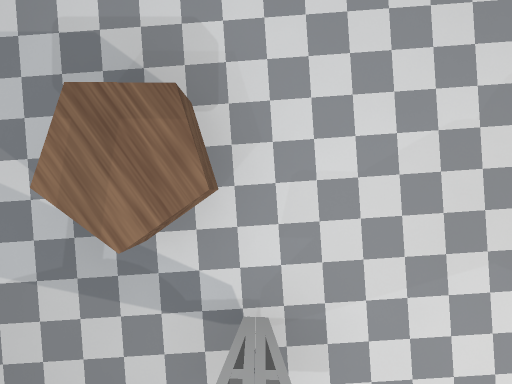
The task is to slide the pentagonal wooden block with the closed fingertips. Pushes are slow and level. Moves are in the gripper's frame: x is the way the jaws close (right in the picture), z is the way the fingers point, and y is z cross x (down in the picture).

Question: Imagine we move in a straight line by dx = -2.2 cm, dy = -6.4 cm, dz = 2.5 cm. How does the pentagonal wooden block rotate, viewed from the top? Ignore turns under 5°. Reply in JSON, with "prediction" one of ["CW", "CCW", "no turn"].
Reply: {"prediction": "CCW"}
